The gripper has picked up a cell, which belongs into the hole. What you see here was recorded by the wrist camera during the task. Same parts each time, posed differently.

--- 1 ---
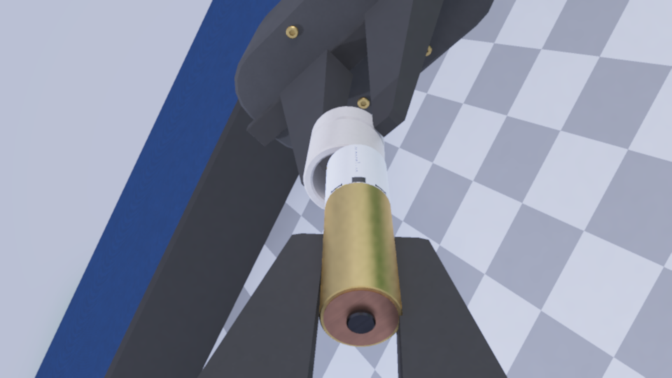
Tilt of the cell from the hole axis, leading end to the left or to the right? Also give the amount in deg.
2° left
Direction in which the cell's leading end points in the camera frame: [0.01, -0.53, 0.84]
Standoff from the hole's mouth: 2 mm

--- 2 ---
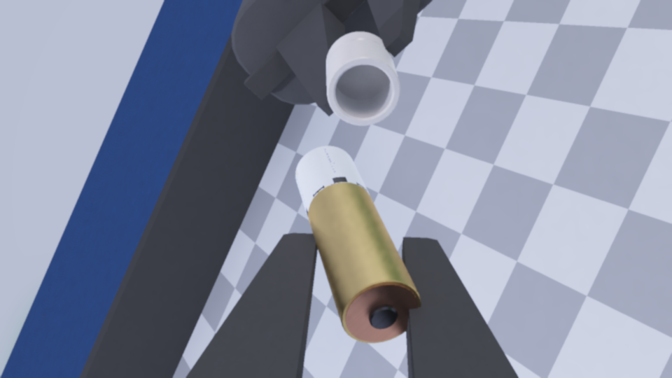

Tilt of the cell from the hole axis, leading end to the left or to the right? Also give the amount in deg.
11° left
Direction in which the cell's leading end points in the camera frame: [-0.21, -0.51, 0.83]
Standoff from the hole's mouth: 29 mm

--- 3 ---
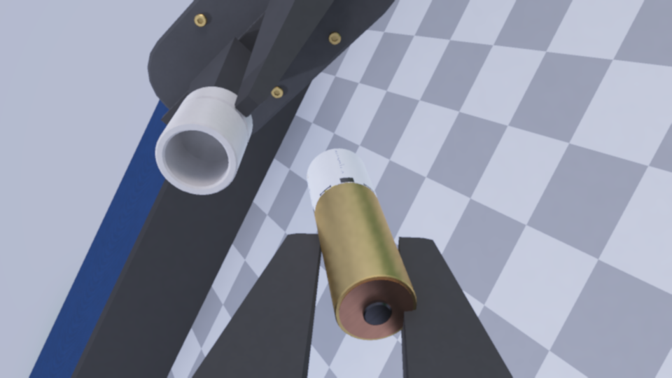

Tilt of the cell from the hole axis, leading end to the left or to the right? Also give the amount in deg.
9° left
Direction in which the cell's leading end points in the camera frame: [-0.14, -0.48, 0.87]
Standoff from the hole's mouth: 2 mm

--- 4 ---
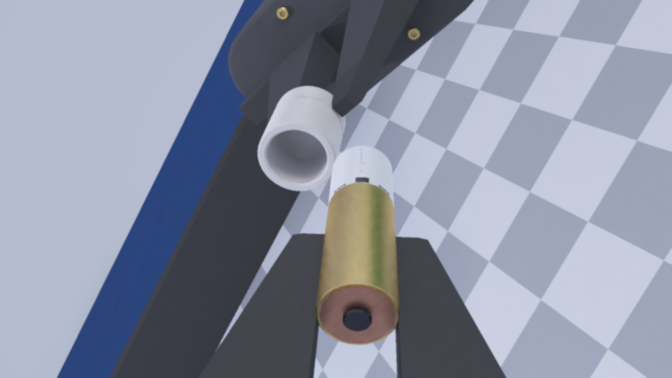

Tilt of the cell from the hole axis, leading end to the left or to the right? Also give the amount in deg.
3° left
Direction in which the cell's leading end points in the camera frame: [0.05, -0.52, 0.85]
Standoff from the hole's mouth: 7 mm

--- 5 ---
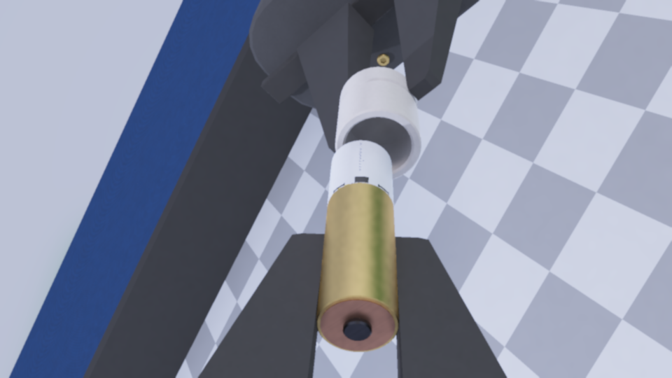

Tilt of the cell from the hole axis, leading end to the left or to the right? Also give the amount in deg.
0°
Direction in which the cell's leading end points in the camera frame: [0.05, -0.58, 0.81]
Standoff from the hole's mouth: 1 mm

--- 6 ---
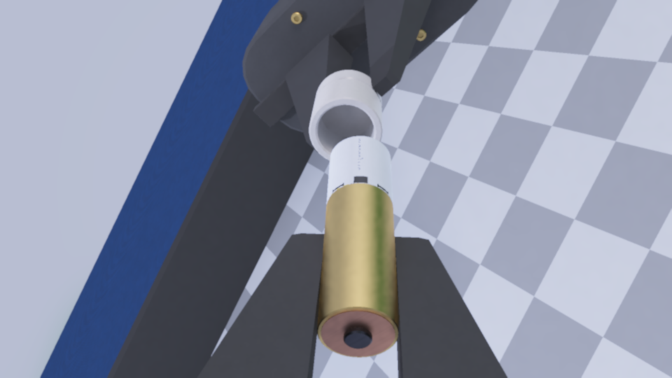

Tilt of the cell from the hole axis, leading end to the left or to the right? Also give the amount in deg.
1° left
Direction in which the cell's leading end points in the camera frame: [0.04, -0.64, 0.77]
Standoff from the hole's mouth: 25 mm

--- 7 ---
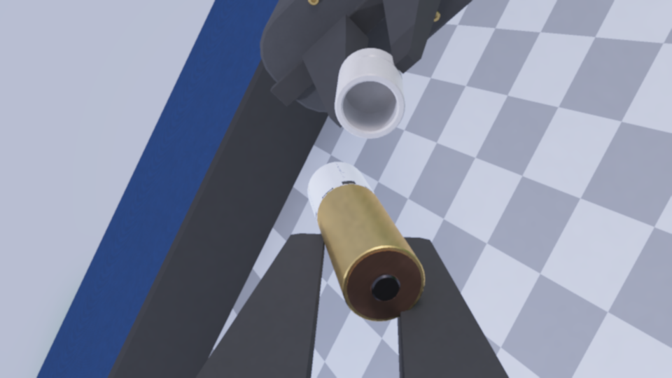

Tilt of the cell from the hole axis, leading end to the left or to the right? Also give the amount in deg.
12° left
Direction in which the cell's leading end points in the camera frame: [-0.16, -0.32, 0.93]
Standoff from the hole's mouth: 35 mm

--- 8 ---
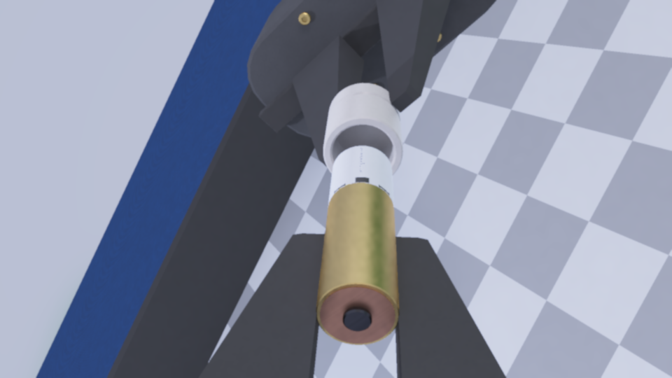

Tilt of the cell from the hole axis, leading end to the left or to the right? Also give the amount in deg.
0°
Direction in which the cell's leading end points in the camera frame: [0.05, -0.52, 0.85]
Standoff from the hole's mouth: 9 mm
